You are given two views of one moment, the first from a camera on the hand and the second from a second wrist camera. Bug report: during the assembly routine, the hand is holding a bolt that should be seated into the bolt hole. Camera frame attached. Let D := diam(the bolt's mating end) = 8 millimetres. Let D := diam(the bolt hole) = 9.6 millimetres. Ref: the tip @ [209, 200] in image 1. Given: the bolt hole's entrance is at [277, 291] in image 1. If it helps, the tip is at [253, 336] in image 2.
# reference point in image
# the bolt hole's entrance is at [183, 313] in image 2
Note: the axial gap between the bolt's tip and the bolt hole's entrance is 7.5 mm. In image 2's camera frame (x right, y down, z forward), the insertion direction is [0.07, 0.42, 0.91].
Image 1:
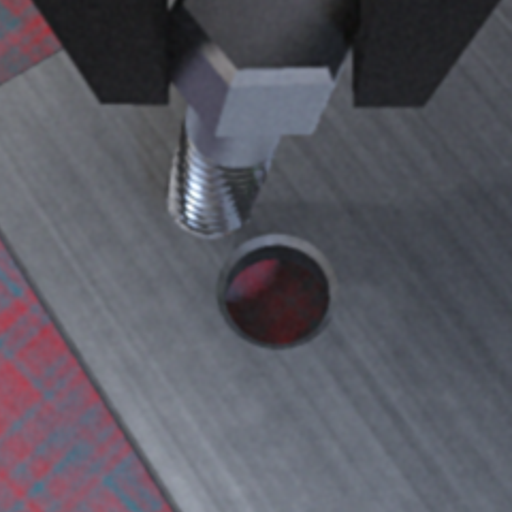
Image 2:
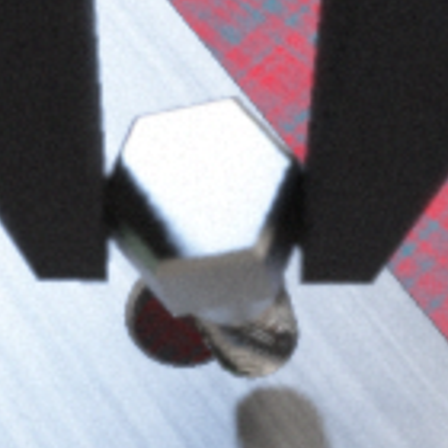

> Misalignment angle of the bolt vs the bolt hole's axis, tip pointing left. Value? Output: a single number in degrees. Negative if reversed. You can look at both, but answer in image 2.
-9
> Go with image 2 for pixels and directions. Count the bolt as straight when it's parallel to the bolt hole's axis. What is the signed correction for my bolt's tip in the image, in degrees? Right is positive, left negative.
-9°
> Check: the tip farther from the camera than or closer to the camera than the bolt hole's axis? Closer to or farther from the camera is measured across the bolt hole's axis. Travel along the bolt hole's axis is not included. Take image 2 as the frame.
closer
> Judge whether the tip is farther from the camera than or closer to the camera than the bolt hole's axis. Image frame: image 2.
closer
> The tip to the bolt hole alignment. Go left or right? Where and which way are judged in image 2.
left
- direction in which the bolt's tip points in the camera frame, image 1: [-0.09, 0.48, 0.87]
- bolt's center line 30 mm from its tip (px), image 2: [196, 185]
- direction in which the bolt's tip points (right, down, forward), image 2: [0.24, 0.35, 0.91]
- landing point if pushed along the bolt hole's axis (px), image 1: [211, 231]
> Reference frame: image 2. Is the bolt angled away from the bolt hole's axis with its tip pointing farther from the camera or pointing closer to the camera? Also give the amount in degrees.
farther, 4°
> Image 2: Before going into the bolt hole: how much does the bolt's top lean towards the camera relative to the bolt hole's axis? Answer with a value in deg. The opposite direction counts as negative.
4
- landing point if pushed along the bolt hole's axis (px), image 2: [250, 370]
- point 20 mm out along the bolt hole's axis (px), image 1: [281, 205]
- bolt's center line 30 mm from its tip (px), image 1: [269, 8]
